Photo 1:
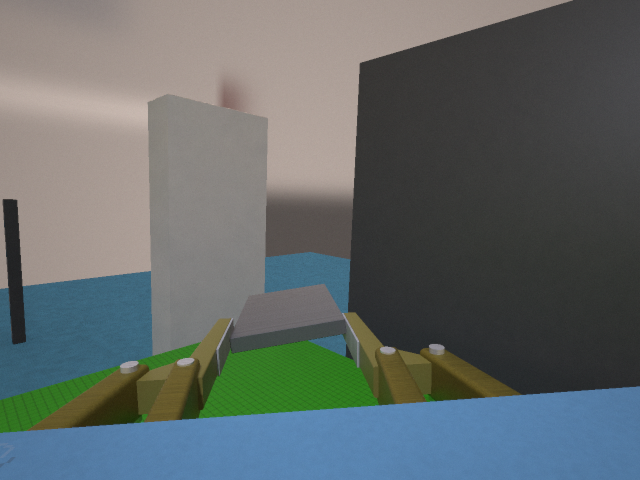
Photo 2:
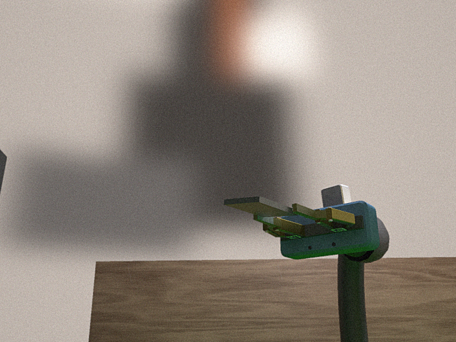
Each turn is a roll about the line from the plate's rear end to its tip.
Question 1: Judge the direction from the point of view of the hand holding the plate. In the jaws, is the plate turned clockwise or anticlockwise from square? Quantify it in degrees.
anticlockwise, 7 deg
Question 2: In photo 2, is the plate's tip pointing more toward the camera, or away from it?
toward
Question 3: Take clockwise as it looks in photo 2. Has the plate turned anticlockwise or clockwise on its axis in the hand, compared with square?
clockwise
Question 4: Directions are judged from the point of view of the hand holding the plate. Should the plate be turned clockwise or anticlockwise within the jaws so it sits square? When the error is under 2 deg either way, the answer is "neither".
clockwise
